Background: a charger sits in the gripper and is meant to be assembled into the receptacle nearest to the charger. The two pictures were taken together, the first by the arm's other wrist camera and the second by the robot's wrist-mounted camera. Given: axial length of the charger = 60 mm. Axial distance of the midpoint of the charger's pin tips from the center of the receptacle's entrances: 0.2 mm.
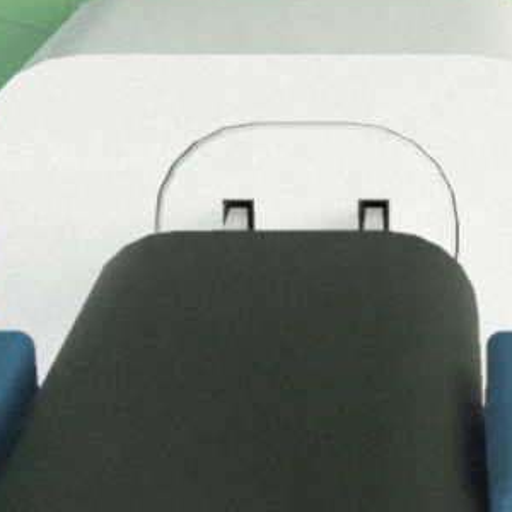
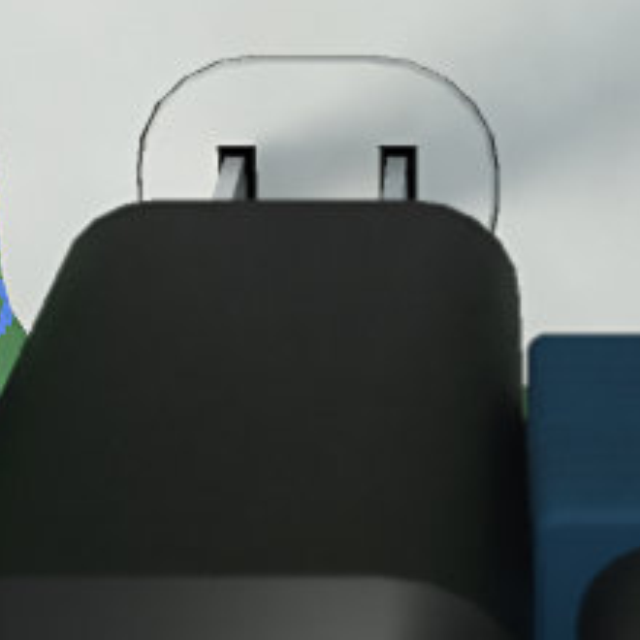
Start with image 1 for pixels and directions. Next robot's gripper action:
It's lined up and straight, so push it straight in.
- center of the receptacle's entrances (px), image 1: (306, 237)
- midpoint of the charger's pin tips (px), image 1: (307, 237)
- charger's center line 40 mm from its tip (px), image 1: (254, 482)
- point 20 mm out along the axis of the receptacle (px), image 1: (284, 339)
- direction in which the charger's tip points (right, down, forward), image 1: [0.00, -0.25, 0.97]
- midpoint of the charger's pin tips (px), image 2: (317, 191)
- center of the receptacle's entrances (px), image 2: (318, 189)
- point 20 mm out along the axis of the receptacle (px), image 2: (292, 322)
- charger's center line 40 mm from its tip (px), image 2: (253, 511)
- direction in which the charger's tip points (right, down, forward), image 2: [0.00, -0.32, 0.95]
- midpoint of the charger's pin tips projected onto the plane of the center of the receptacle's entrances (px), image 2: (317, 190)
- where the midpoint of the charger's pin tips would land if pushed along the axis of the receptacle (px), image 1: (307, 236)
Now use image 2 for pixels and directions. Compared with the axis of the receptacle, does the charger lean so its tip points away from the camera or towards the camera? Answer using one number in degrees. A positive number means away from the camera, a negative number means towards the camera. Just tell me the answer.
0.0
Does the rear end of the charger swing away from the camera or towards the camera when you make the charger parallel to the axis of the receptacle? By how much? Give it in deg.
0.0 degrees
